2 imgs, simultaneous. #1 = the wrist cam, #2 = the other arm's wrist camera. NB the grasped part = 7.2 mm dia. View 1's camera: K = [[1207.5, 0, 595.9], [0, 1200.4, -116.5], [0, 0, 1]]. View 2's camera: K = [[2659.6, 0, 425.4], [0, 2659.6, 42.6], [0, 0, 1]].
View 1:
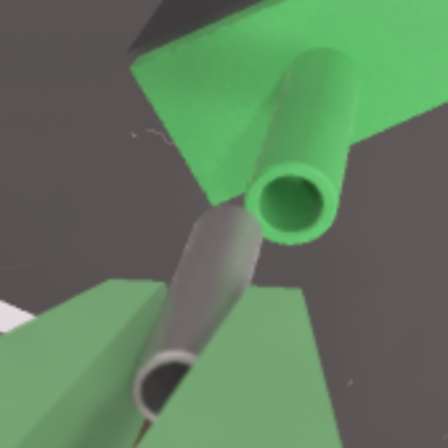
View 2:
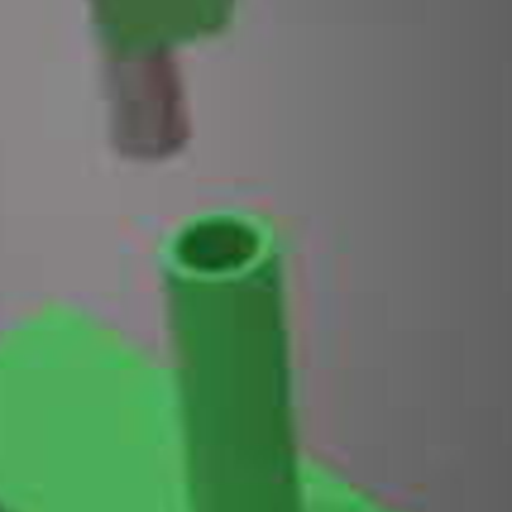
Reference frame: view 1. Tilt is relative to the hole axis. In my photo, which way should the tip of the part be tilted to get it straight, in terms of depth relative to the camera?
Toward the camera
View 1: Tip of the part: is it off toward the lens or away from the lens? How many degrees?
Away from the lens, 2°
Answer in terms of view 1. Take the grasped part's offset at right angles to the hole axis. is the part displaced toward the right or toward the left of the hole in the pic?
toward the left
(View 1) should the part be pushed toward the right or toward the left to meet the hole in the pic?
toward the right
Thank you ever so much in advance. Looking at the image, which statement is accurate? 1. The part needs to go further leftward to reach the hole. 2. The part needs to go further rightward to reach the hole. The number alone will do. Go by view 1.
2
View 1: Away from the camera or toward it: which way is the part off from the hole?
toward
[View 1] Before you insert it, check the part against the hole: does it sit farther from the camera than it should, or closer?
Closer
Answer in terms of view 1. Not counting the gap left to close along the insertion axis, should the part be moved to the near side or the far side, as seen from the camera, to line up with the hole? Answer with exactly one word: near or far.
far
